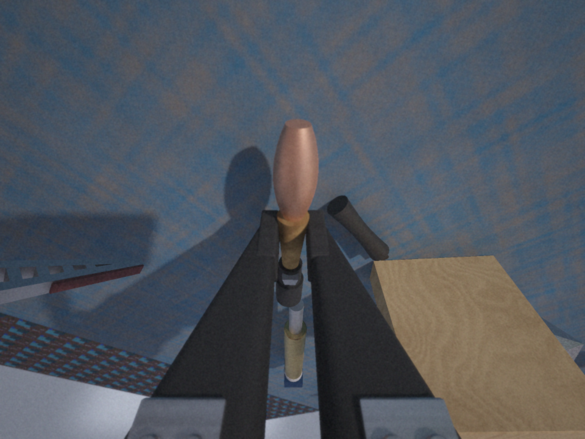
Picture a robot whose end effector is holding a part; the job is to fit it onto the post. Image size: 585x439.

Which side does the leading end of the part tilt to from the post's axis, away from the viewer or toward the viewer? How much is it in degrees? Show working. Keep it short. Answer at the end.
Leading end at (288, 295)
50 mm back along its center line: (292, 225)
If it were straight, that would be at (288, 227)
The difference has a component of 1.9 px away from the viewer
At about 1.76 px/mm, that's 1.9 / 1.76 = 1.1 mm
Its back end leans asin(1.1 / 50) = 1° that way, so its leading end points toward the viewer
Final answer: 1° toward

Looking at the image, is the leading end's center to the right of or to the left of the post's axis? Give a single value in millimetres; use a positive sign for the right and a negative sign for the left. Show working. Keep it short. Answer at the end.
Leading end at (288, 295), post at (296, 304)
Gap along the axis ≈ 14.9 mm
Pushed straight on, it lands at (288, 309)
Its miss has a component of 7.6 px to the left
Scale that way ≈ 1.74 px/mm
Offset = 7.6 / 1.74 = 4.4 mm
Final answer: -4.4

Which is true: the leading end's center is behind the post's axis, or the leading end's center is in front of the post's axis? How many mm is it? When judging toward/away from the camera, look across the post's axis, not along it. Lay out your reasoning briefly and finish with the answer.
Leading end at (288, 295), post at (296, 304)
Gap along the axis ≈ 14.9 mm
Pushed straight on, it lands at (288, 309)
Its miss has a component of 5.6 px toward the viewer
Scale that way ≈ 1.62 px/mm
Offset = 5.6 / 1.62 = 3.5 mm
Final answer: 3.5 mm in front

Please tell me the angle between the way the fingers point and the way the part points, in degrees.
92

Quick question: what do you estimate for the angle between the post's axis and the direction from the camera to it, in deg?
29

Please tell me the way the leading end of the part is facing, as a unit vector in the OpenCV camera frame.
[-0.04, 0.75, 0.66]

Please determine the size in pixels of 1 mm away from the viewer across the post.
1.6

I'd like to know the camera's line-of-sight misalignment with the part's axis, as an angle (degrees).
32

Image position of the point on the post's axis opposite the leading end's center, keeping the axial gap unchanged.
(296, 290)
